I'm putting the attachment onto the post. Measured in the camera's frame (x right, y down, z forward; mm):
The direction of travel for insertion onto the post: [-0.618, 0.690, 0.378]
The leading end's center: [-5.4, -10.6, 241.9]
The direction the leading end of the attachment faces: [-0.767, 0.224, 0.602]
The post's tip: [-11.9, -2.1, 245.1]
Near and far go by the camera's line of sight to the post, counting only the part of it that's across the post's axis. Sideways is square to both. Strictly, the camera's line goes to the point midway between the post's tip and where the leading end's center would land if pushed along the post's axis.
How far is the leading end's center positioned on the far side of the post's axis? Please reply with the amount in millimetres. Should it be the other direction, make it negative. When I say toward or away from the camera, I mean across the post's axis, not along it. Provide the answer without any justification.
1.1
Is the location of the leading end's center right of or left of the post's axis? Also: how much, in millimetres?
0.8 mm left
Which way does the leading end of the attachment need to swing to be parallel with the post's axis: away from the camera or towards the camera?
towards
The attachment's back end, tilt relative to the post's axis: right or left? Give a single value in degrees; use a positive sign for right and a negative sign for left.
24
